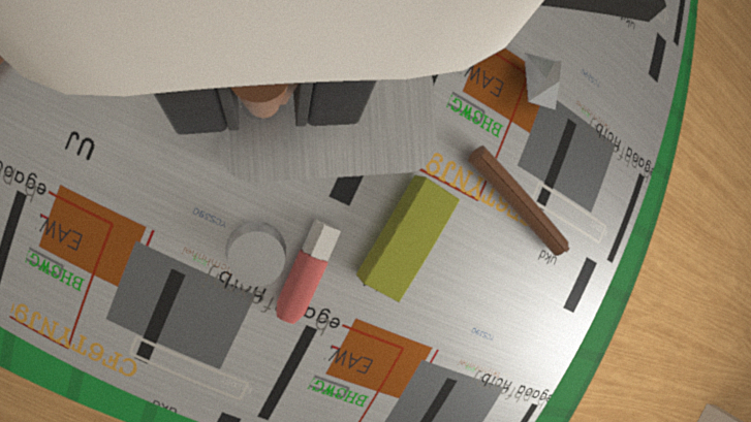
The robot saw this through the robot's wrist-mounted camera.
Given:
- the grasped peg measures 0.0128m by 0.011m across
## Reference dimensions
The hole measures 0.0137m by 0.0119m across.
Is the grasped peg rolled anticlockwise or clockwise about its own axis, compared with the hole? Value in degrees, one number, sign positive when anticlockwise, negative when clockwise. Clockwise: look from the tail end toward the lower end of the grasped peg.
0

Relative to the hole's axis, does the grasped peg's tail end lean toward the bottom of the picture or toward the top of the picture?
Down

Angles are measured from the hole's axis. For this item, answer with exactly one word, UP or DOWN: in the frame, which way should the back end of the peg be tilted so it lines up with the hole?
UP

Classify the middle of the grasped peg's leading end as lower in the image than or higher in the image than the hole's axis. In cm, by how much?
Lower, 0.13 cm

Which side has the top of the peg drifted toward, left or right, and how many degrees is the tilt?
Left, 2°
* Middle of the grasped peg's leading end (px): [263, 101]
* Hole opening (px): [257, 103]
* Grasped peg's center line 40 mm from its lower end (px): [261, 89]
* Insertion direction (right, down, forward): [-0.07, -0.10, 0.99]
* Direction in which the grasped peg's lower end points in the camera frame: [-0.04, -0.13, 0.99]

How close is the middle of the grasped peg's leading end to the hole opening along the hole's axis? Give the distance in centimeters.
Can't tell exactly when looking along the axis: probably 1.10 to 2.90 cm. A look from the side would settle it.
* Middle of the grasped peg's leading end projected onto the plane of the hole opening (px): [261, 106]
